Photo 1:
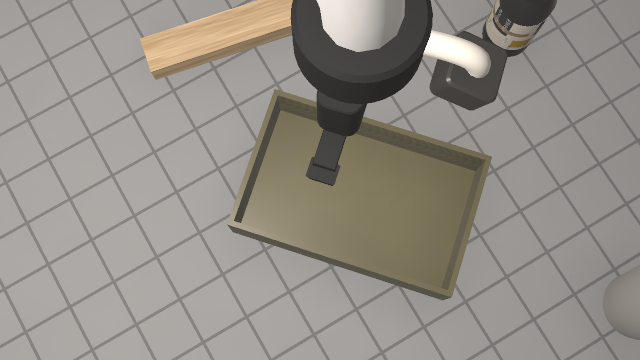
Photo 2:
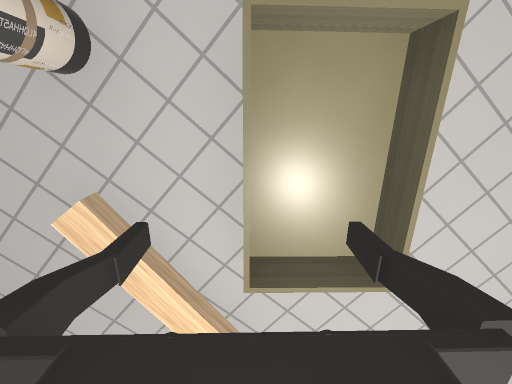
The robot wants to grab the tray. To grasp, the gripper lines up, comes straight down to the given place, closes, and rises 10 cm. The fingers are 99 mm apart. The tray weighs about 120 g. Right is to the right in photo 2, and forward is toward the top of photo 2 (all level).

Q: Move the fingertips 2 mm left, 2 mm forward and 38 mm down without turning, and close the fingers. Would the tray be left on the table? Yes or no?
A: No
